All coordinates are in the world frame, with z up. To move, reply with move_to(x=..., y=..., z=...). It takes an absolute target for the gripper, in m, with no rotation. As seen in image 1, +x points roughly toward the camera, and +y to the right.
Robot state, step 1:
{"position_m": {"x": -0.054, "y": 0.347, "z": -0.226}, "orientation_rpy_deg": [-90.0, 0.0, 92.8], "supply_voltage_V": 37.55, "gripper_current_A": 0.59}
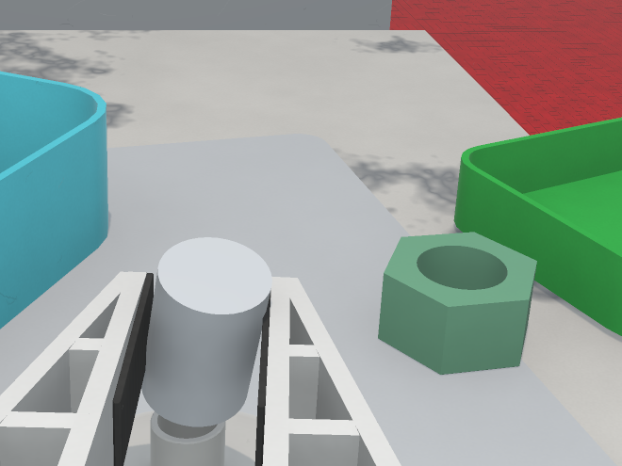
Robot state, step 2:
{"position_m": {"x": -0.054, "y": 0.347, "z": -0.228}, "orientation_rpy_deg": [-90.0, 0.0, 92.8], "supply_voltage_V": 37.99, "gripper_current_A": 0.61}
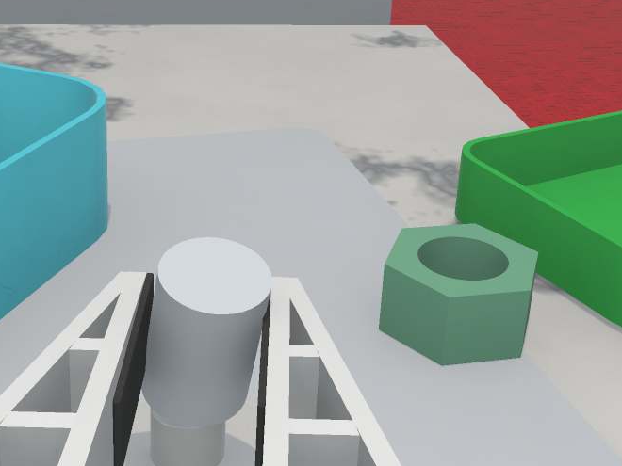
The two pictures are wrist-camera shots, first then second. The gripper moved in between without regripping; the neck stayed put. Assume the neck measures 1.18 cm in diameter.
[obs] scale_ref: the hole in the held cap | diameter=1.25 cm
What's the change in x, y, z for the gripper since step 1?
{"x": 0.000, "y": 0.000, "z": -0.002}
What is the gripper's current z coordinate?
-0.228 m
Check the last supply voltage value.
37.99 V
